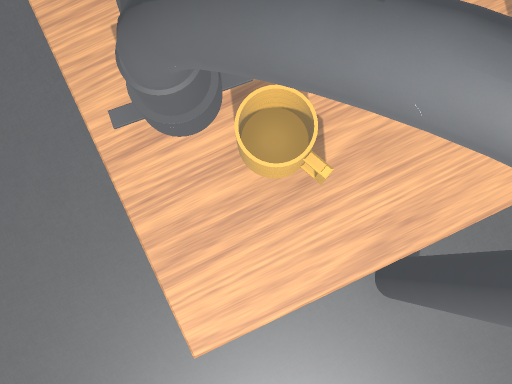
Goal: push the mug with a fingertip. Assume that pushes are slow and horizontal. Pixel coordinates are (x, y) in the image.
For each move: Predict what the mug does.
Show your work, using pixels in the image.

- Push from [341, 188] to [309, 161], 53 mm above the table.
Center of mass: [280, 139]
The line of the push goes through the center of mass.
That leaves almost no lever to turn it.
Answer: It slides along with almost no turn.
